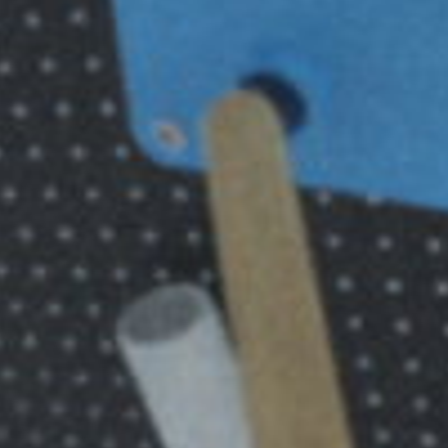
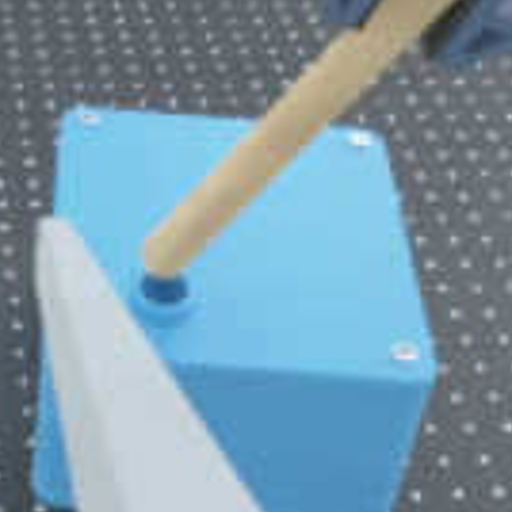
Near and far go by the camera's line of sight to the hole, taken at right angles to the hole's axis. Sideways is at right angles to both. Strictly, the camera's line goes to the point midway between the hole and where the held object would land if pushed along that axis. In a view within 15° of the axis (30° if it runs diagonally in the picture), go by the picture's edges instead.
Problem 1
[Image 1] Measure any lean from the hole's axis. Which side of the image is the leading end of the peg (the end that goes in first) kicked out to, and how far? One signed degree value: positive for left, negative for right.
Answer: 25°
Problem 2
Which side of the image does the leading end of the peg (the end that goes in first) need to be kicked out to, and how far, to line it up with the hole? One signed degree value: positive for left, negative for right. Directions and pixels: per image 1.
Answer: -25°
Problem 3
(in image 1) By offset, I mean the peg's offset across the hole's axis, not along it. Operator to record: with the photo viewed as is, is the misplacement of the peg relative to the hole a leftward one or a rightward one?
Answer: Leftward
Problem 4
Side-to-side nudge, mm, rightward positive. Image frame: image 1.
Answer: 2.8 mm
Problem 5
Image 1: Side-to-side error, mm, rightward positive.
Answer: -2.8 mm
